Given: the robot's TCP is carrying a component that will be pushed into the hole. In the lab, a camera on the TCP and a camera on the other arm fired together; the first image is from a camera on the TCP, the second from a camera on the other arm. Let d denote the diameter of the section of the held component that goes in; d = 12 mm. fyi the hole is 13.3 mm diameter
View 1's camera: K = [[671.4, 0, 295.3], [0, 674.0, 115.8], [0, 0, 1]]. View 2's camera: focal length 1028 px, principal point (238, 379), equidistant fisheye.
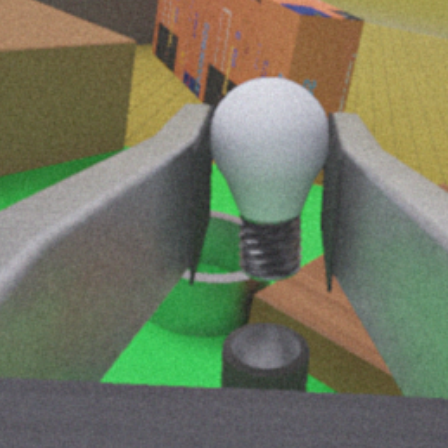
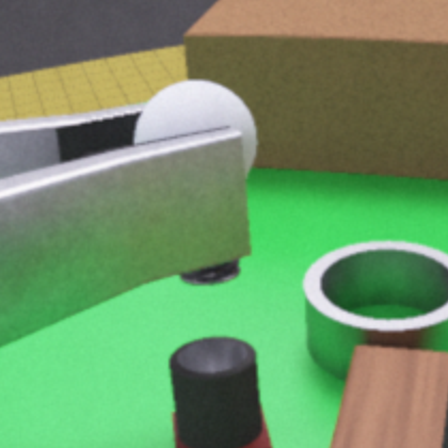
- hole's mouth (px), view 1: (266, 346)
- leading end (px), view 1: (271, 267)
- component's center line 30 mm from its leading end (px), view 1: (269, 113)
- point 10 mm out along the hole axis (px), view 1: (269, 301)
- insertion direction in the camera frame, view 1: [-0.07, 0.96, 0.27]
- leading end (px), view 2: (210, 275)
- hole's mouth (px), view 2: (212, 355)
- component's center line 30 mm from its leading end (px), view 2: (193, 116)
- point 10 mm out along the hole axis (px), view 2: (207, 308)
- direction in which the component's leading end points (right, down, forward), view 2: [0.09, 0.90, 0.43]
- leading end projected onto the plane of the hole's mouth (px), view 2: (218, 353)
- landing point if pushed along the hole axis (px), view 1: (266, 342)
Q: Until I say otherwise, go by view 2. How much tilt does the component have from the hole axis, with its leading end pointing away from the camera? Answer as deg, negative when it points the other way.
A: -3.8
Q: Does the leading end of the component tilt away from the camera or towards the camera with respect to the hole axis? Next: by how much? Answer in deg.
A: towards, 3.8 deg
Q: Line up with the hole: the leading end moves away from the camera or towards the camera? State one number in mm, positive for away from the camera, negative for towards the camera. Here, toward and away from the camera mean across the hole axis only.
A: -0.4
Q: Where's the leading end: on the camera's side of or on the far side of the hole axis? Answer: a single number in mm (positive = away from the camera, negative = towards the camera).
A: 0.4
